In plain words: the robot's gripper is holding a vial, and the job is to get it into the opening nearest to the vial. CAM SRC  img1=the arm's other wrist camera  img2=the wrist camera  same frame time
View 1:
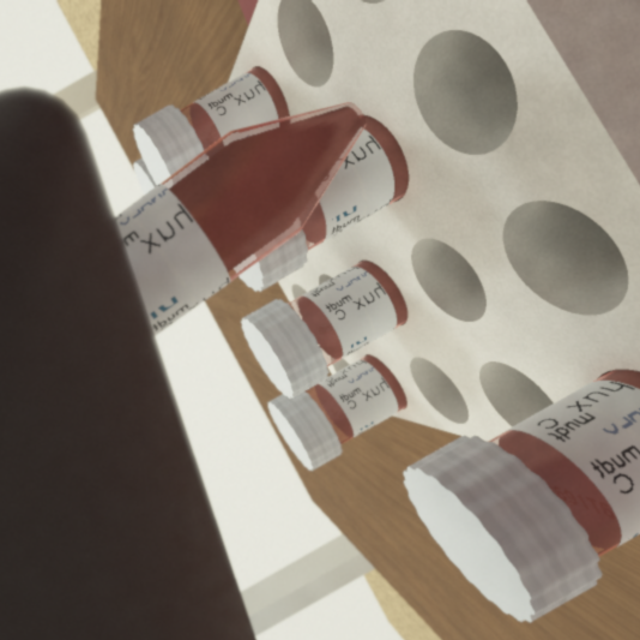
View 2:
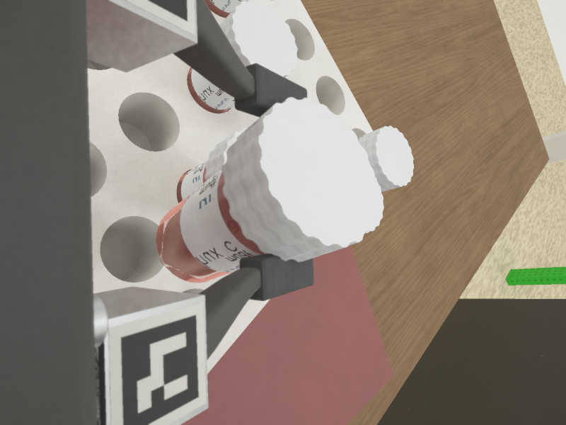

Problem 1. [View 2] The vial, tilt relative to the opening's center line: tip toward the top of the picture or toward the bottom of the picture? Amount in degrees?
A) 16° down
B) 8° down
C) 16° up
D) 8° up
B
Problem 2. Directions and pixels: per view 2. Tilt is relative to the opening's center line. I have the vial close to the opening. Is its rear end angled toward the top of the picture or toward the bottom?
Top
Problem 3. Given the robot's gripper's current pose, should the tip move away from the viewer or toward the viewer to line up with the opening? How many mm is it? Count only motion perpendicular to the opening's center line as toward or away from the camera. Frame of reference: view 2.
toward, 4 mm
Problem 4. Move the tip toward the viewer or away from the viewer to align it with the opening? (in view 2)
toward
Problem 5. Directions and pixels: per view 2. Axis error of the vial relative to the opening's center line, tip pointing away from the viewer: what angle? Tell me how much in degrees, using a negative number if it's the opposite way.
-2
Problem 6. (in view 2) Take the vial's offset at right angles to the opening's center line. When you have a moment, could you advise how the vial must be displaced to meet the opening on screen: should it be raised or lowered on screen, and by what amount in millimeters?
Raised, 7 mm
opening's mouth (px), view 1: (460, 95)
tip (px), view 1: (355, 115)
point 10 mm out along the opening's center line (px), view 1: (421, 118)
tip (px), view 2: (168, 258)
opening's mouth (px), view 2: (136, 248)
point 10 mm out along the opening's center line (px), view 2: (143, 246)
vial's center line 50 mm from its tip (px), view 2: (233, 221)
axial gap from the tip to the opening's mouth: 22 mm
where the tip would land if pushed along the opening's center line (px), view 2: (149, 261)
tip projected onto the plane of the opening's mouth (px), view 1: (440, 67)
